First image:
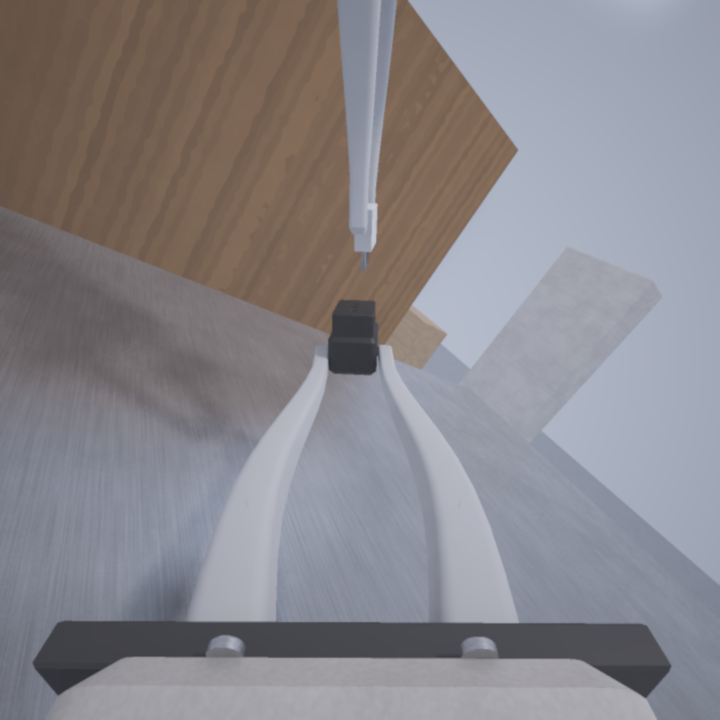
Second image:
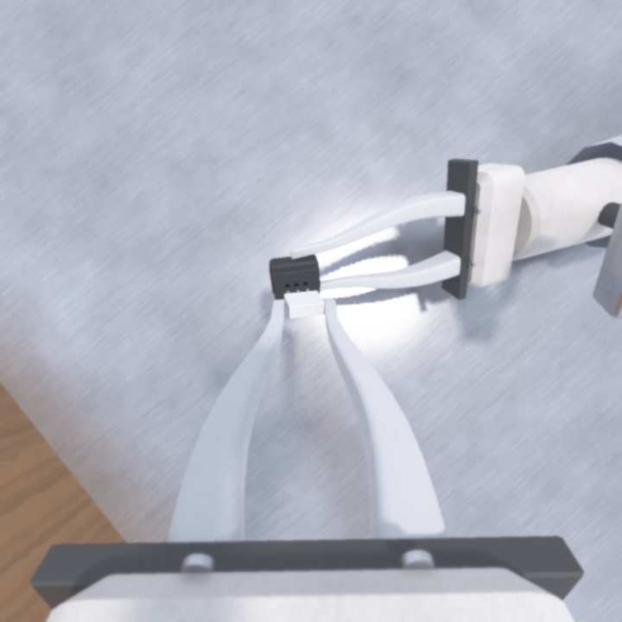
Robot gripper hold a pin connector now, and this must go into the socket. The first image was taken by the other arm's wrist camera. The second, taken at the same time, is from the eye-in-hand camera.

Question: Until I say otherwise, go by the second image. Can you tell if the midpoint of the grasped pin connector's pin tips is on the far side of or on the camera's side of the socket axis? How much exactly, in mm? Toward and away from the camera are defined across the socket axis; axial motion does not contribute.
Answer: 3 mm to the camera's side
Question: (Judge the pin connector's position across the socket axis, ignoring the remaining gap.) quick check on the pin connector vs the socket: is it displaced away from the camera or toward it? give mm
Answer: toward the camera, 3 mm
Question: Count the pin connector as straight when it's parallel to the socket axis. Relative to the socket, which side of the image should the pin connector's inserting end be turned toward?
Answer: Right
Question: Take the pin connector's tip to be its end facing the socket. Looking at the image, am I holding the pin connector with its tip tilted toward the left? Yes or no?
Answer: Yes
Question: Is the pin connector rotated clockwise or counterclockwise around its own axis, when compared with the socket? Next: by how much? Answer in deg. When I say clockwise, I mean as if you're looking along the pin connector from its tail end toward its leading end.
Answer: 4° clockwise
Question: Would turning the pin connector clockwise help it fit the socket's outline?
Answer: No.
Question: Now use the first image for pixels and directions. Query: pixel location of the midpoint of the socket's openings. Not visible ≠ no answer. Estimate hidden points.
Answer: x=355, y=306
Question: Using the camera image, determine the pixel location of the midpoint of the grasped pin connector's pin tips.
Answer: x=365, y=267
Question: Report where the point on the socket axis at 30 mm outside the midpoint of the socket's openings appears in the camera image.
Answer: x=356, y=227
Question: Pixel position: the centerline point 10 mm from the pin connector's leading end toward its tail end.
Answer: x=365, y=240
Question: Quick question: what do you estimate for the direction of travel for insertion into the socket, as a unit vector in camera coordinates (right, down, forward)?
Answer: [-0.02, 0.94, 0.35]
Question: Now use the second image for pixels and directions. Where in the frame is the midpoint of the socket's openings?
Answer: x=296, y=285
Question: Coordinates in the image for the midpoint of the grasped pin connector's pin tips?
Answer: x=297, y=291
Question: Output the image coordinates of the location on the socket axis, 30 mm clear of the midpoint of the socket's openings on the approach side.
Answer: x=300, y=310
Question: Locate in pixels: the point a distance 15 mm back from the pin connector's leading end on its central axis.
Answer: x=304, y=304
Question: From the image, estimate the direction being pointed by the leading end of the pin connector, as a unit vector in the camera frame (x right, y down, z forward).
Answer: [-0.22, -0.44, 0.87]
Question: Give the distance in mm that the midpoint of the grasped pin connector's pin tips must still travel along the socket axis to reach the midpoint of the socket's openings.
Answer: 16 mm
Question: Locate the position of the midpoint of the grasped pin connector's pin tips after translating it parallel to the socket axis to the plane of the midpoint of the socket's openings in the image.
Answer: x=295, y=279
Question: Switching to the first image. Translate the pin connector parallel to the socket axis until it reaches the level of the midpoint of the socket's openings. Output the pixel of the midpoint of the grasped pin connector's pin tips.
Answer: x=364, y=307
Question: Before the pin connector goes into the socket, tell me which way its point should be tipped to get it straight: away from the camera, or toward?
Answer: Toward
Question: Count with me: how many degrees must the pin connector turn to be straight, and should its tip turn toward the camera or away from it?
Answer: 8 degrees, toward the camera.
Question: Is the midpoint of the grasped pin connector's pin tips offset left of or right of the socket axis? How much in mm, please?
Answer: 3 mm right
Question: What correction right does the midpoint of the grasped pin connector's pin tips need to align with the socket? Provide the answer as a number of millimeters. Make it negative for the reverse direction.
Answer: -3
